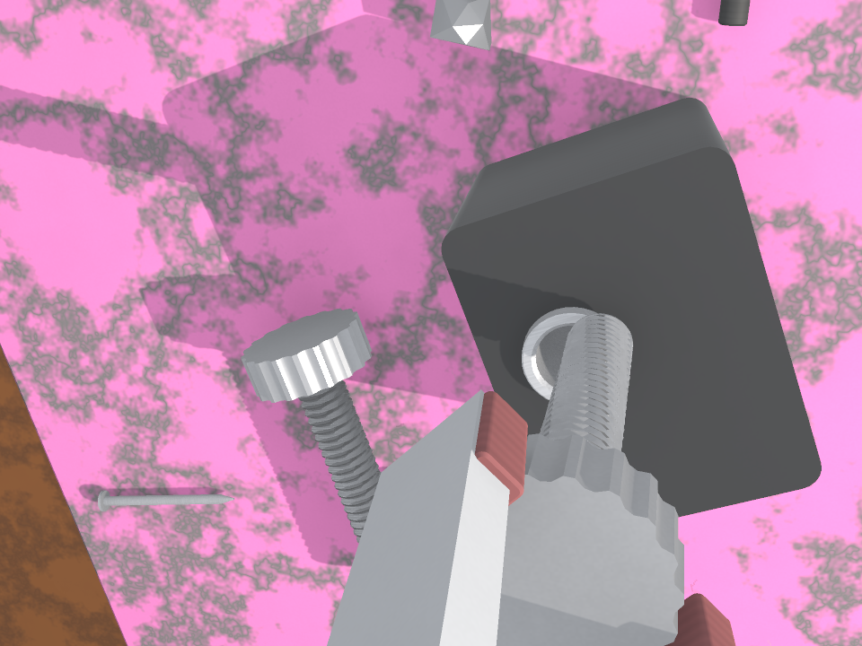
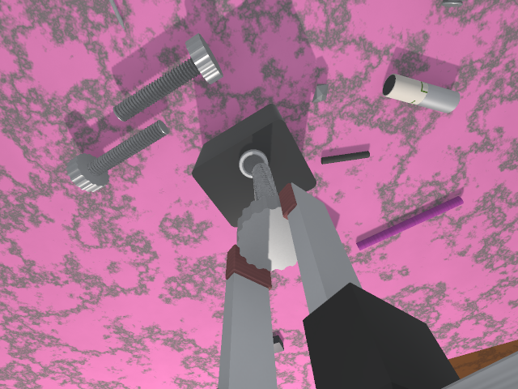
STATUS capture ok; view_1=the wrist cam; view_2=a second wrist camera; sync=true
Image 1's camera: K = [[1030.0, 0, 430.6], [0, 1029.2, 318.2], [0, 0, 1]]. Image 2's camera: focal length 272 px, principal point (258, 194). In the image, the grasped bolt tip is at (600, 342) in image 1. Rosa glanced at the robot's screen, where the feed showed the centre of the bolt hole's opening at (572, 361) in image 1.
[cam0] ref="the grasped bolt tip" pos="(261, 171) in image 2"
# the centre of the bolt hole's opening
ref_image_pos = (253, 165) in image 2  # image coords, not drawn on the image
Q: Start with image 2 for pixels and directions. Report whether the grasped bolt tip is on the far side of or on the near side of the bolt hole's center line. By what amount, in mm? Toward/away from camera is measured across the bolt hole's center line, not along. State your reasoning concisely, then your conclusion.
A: Image 2: leading end at (261, 171), bolt hole at (253, 165)
Image 1: leading end at (600, 342), bolt hole at (572, 361)
Let g be the gap along the axis, d the offset away from image 2's camera, and s the offset to the right in image 2
s ≈ 5.8 mm
In image 2 it looks 5.7 mm out along the axis: 0.38 g + 0.92 d - 0.03 s = 5.7
In image 1 it looks 6.2 mm across the axis (right is positive): 1.0 d + 0.03 s = 6.2
Solving: g = 0.9 mm, d = 6.0 mm
=> Far side, 6.0 mm
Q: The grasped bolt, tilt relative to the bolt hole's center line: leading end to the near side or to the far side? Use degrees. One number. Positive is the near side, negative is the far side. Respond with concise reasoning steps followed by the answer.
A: Leading end at (261, 171)
50 mm back along its center line: (266, 196)
If it were straight, that would be at (265, 200)
The difference has a component of 4.0 px to the near side
At about 1.28 px/mm, that's 4.0 / 1.28 = 3.1 mm
Its rear end leans asin(3.1 / 50) = 4° that way, so its leading end points to the far side
=> -4
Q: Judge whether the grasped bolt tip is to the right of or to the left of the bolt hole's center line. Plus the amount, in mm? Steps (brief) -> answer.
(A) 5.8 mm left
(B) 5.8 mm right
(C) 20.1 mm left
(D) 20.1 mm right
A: Leading end at (261, 171), bolt hole at (253, 165)
Gap along the axis ≈ 0.6 mm
Pushed straight in, it lands at (261, 171)
Its miss has a component of 6.9 px right
Scale that way ≈ 1.19 px/mm
Offset = 6.9 / 1.19 = 5.8 mm
=> B
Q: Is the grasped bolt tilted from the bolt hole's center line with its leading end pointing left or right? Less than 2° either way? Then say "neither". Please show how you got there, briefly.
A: Leading end at (261, 171)
50 mm back along its center line: (266, 196)
If it were straight, that would be at (265, 200)
The difference has a component of 1.1 px right
At about 1.47 px/mm, that's 1.1 / 1.47 = 0.7 mm
Its rear end leans asin(0.7 / 50) = 1° that way, so its leading end points left
=> neither
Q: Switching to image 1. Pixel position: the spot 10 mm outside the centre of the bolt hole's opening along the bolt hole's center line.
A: (570, 378)
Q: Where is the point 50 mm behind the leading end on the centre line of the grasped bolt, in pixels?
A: (581, 435)
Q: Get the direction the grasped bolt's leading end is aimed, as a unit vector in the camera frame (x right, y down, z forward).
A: [0.22, -0.34, 0.92]
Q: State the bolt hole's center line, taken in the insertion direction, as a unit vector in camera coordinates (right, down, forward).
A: [0.16, -0.36, 0.92]
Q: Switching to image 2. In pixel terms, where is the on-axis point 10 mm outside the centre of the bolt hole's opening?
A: (254, 170)
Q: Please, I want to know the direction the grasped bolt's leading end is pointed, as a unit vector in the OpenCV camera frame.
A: [-0.06, -0.42, 0.91]
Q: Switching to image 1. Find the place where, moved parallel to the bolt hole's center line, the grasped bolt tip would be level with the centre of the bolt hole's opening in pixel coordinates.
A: (600, 342)
